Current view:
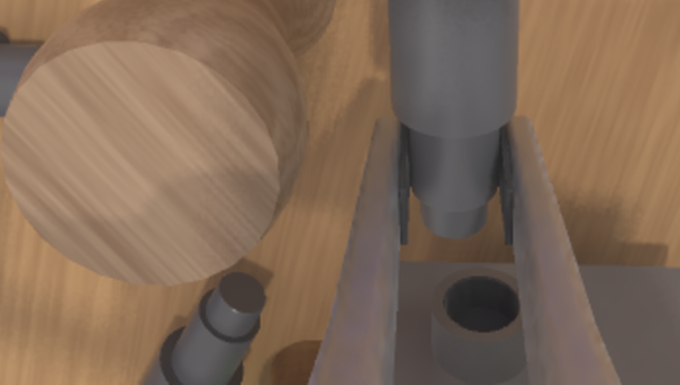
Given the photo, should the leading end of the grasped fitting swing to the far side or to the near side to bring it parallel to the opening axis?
near side

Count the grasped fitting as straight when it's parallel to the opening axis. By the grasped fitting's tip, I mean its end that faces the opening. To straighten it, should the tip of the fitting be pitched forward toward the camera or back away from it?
The tip should be pitched forward toward the camera.

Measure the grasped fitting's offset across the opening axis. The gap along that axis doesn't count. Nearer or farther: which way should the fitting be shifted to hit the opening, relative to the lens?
Farther

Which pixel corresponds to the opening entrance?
(481, 302)

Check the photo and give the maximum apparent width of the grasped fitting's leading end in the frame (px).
64

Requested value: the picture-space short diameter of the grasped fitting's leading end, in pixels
44

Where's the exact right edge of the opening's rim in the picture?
(518, 304)

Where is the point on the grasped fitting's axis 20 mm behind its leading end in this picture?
(453, 115)

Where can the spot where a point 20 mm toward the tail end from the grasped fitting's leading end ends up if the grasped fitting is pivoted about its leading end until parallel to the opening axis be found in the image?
(453, 111)

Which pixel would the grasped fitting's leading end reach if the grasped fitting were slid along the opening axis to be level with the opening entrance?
(454, 317)

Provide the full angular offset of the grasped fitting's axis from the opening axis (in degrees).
3
